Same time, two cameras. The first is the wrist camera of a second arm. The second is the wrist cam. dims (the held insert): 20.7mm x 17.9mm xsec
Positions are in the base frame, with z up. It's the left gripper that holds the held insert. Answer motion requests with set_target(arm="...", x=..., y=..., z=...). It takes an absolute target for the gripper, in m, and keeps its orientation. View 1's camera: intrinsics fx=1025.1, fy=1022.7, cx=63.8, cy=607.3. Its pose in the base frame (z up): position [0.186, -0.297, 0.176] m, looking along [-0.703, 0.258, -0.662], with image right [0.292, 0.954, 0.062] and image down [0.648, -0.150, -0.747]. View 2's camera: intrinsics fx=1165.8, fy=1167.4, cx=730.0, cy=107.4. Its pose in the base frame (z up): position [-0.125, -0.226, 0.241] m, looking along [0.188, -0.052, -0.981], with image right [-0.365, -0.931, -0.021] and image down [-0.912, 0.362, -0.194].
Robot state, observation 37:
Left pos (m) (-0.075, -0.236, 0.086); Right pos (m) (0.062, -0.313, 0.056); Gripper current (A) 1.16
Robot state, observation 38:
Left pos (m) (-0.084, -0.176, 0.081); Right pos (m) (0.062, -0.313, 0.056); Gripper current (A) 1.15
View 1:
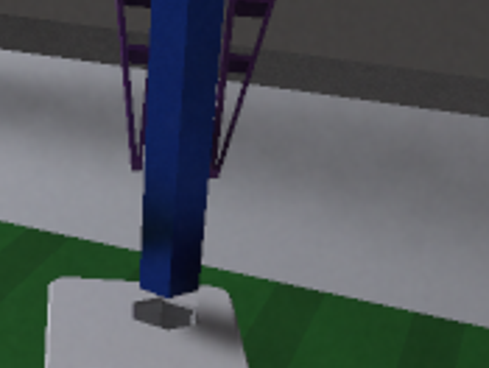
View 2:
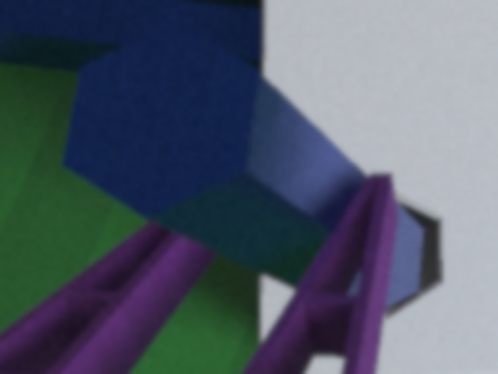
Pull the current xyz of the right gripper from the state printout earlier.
(0.062, -0.313, 0.056)

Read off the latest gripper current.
1.15 A
